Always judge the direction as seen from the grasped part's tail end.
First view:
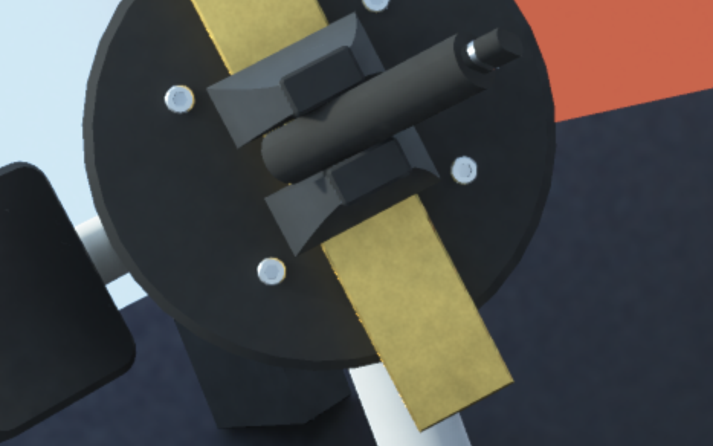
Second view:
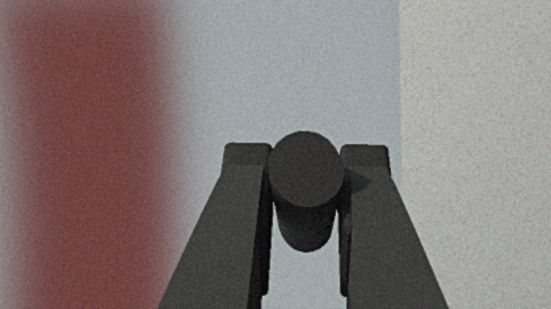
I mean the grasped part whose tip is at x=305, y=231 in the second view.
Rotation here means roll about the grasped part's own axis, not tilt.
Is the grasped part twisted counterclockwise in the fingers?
yes
